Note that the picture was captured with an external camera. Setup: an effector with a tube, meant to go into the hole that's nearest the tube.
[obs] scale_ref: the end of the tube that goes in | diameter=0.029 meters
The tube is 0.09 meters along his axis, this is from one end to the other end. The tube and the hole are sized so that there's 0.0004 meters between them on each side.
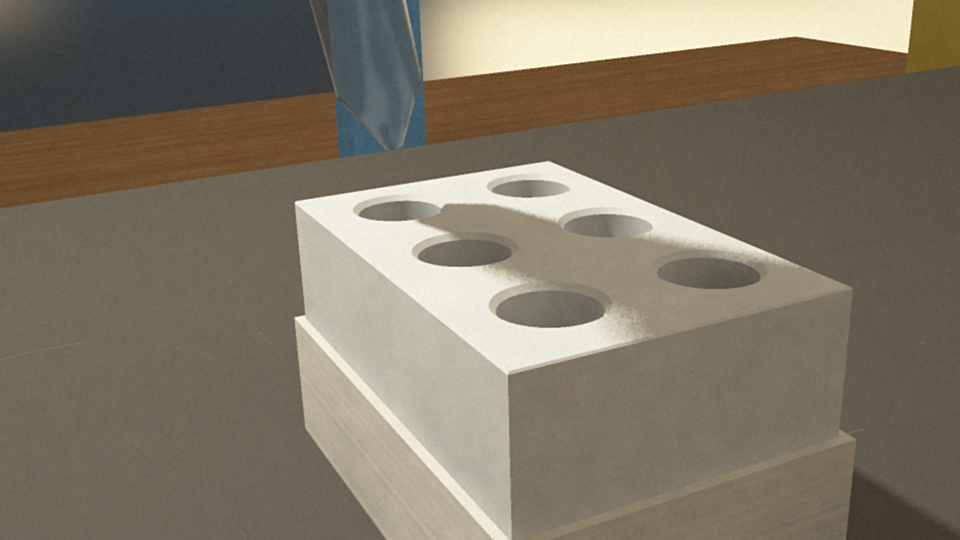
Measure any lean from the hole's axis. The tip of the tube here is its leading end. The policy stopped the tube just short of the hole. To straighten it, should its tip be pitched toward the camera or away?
Its tip should be pitched toward the camera.
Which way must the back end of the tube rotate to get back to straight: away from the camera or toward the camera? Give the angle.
Away from the camera, 25°
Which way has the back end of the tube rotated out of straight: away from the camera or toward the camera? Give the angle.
Toward the camera, 25°
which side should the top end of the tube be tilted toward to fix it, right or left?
right
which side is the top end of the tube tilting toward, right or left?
left
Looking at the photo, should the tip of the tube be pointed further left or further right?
It should be pointed further left.
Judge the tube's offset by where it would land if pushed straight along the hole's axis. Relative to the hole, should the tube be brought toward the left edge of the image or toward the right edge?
It should be brought toward the right edge.
